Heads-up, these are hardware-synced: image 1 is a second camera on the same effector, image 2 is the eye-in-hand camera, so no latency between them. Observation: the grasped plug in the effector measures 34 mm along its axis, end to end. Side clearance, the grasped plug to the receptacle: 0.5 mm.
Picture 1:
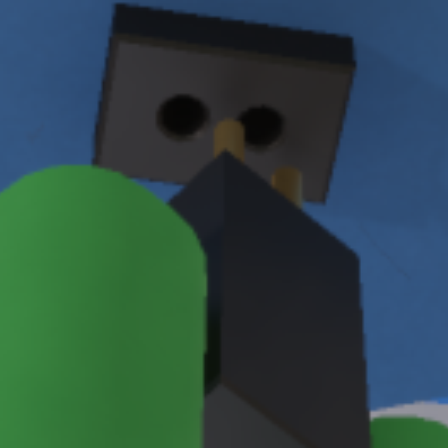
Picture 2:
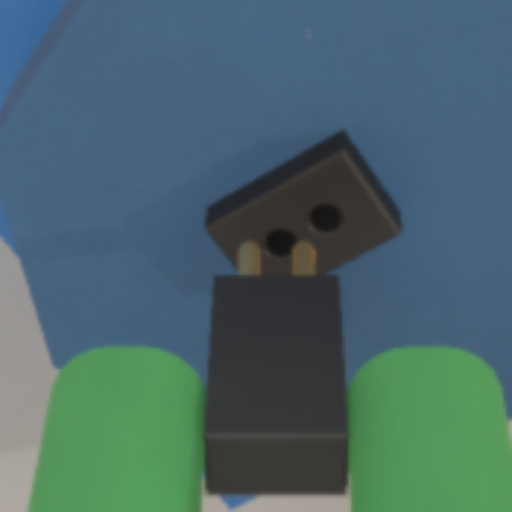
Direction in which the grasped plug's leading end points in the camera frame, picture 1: [0.00, -0.56, 0.83]
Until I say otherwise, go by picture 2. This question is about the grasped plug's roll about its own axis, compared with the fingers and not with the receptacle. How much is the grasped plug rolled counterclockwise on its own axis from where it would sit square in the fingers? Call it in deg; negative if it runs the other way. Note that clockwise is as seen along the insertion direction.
0
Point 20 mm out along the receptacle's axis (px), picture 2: [300, 348]
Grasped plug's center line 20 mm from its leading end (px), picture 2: [276, 368]
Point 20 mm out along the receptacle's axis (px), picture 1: [225, 294]
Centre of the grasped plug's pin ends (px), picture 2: [276, 250]
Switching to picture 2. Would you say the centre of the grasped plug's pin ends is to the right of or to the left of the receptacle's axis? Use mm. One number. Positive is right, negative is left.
-2
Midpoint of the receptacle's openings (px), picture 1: [222, 123]
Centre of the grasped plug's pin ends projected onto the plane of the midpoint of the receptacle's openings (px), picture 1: [257, 138]
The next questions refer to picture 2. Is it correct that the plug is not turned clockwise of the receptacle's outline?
No
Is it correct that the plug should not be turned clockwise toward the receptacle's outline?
Yes
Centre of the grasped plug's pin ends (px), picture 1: [258, 156]
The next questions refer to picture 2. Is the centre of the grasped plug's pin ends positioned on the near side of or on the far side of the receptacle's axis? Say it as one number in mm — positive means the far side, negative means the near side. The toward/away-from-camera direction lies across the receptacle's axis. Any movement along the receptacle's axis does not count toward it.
1
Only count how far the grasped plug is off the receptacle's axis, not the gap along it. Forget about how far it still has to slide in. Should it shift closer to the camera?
Yes
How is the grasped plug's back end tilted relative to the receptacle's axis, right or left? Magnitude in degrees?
1° right
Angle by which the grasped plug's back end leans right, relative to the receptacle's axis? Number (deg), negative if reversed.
1
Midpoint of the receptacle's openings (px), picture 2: [303, 232]
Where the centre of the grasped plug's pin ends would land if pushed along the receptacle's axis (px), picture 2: [277, 238]
